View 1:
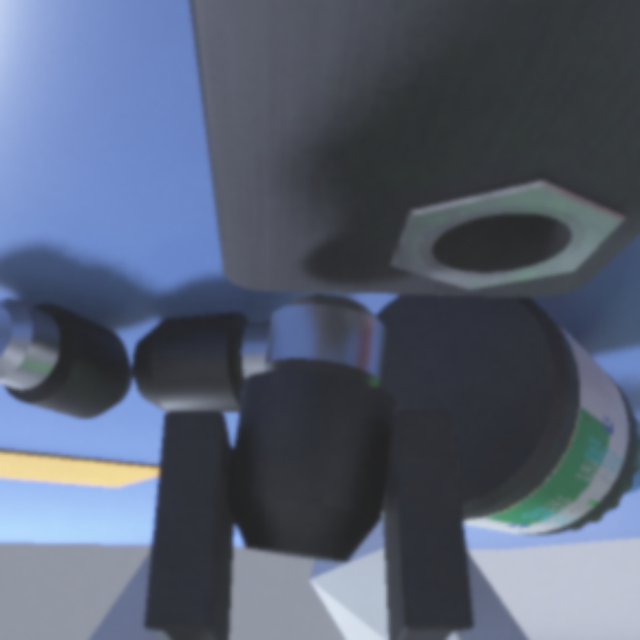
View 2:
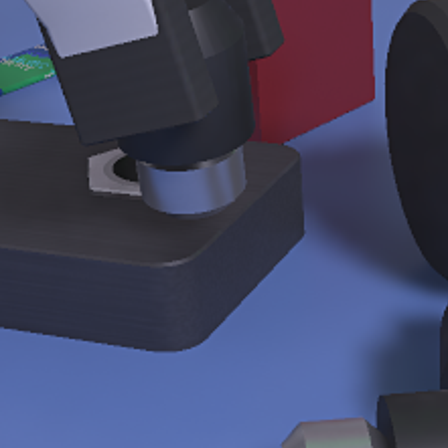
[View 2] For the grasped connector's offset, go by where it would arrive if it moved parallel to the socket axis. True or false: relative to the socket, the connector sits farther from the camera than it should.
False
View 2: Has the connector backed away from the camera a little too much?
No
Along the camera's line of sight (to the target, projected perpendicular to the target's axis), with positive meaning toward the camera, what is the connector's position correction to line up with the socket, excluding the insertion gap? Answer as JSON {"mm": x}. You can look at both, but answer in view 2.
{"mm": -28}
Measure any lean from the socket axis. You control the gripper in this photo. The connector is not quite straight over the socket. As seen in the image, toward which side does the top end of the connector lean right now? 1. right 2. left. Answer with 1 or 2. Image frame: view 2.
2
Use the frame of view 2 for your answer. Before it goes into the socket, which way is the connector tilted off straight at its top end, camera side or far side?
Camera side
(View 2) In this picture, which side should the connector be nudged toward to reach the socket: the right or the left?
It should be nudged toward the left.
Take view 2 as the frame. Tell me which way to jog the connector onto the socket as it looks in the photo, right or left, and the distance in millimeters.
Left, 6 millimeters
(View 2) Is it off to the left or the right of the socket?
right
